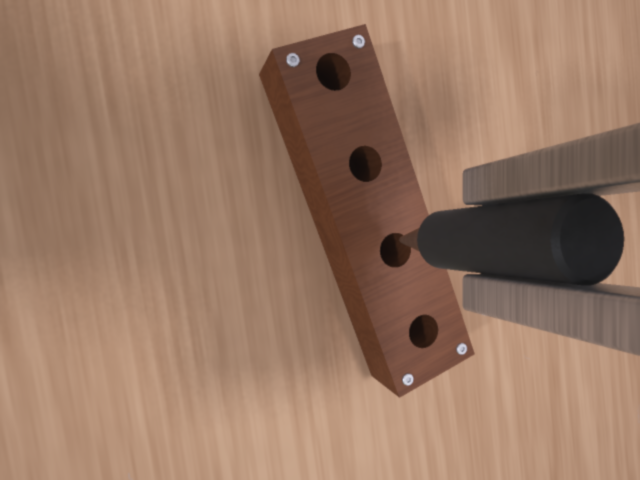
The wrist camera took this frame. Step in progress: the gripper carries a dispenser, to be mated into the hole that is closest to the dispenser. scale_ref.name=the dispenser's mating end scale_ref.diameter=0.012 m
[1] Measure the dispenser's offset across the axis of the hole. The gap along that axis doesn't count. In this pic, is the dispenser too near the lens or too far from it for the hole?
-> Too near

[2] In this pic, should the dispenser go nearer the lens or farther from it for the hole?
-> Farther

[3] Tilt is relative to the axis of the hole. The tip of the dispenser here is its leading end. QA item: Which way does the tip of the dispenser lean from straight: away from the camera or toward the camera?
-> The tip leans 2.4° away from the camera.

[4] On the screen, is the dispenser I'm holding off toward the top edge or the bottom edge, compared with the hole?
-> top

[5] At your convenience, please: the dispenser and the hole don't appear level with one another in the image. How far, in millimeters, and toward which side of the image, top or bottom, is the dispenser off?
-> Toward the top, 4 mm
